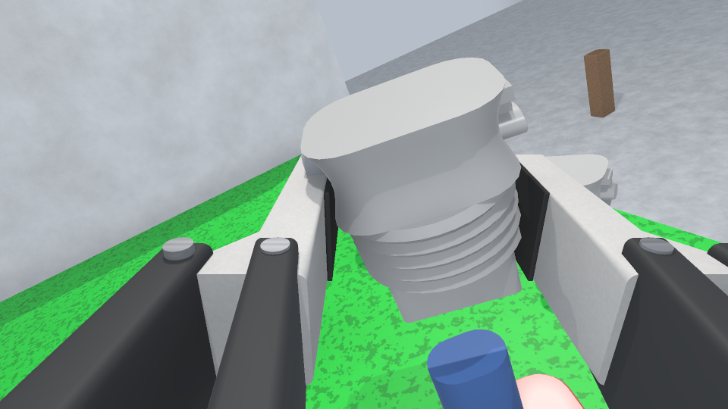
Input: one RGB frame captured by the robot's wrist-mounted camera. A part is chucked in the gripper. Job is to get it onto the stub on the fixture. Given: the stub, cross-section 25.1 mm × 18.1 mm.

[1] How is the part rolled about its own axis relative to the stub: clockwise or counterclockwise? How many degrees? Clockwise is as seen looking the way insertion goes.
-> 9 degrees clockwise
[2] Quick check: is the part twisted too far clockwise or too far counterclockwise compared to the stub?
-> clockwise
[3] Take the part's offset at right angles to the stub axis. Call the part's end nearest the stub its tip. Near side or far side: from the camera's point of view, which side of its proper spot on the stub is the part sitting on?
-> Far side
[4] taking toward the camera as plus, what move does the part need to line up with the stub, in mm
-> +5.8 mm
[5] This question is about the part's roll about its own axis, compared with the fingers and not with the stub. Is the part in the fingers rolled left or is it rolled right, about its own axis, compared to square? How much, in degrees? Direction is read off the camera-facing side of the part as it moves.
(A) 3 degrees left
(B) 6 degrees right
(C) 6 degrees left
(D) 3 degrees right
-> D
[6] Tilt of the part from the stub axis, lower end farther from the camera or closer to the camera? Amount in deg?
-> 7 degrees farther
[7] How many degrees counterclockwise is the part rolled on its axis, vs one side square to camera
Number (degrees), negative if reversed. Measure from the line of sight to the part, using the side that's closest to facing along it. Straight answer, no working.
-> -1
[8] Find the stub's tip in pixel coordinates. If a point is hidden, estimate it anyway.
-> (465, 355)
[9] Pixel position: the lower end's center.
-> (452, 276)
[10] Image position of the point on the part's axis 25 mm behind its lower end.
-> (430, 210)
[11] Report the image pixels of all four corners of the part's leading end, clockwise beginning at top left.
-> (394, 262), (495, 232), (524, 292), (404, 325)
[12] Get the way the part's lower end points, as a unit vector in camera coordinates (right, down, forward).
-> [0.34, 0.78, 0.53]
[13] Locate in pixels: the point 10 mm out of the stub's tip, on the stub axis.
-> (458, 332)
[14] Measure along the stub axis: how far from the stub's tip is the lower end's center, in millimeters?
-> 26.1 mm
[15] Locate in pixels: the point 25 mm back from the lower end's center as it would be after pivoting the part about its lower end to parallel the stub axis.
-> (430, 204)
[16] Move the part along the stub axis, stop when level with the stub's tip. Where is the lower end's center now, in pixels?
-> (472, 338)
